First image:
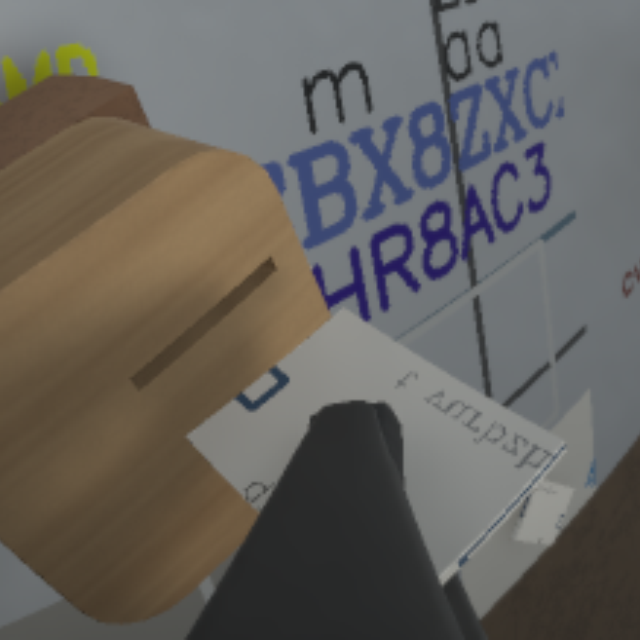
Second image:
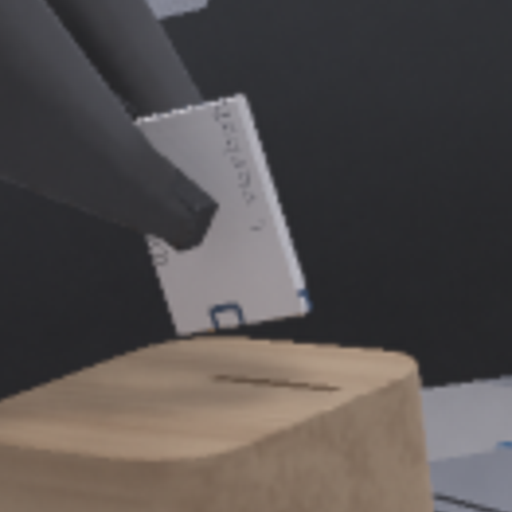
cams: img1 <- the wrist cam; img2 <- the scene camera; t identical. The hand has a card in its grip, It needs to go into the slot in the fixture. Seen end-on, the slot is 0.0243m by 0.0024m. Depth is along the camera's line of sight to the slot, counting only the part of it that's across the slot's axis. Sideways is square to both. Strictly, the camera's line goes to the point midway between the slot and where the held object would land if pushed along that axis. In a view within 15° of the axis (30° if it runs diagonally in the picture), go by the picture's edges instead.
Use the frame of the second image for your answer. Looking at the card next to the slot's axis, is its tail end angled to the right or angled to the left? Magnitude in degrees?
left, 10°
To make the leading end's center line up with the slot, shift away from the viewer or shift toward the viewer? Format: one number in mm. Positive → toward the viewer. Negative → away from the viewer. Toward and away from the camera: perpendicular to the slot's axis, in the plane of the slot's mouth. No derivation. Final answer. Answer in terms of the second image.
-2.1
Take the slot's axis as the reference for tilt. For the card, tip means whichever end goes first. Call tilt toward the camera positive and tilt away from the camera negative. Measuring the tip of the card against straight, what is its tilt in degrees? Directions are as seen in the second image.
+3°
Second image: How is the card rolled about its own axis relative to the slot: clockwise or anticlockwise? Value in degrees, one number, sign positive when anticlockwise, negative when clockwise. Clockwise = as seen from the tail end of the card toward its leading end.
4
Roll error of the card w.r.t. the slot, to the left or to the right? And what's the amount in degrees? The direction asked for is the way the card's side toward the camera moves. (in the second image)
right, 4°
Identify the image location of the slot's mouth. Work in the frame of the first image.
(207, 322)
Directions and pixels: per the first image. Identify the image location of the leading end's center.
(269, 375)
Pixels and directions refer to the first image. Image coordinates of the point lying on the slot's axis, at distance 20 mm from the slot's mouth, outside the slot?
(329, 381)
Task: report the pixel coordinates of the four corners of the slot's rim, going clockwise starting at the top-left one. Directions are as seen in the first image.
(129, 378), (270, 255), (277, 269), (139, 391)
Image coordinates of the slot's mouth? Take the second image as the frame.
(273, 383)
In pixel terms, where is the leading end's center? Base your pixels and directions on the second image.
(244, 322)
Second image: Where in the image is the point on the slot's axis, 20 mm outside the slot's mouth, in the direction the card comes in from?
(256, 249)
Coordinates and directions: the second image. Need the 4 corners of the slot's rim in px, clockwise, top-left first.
(206, 379), (217, 375), (342, 387), (332, 391)
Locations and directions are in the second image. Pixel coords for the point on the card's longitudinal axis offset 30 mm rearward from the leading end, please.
(180, 124)
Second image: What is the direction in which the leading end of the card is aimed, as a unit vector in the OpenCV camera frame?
[0.30, 0.94, 0.17]
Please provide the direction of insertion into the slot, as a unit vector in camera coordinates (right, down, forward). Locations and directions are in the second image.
[0.12, 0.97, 0.23]
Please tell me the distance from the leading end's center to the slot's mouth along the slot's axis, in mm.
10.0 mm
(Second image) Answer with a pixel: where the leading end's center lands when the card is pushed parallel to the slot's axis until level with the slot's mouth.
(252, 389)
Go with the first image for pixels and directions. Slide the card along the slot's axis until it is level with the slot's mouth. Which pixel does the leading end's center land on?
(213, 346)
